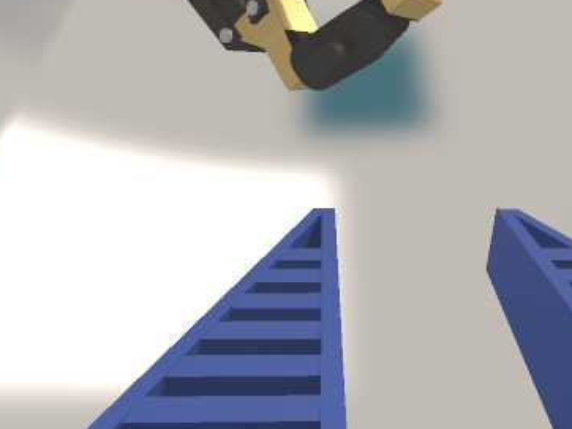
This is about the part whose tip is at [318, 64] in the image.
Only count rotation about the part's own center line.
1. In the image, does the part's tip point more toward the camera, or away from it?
Toward

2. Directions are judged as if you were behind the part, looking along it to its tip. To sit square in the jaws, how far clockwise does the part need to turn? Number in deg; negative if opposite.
5
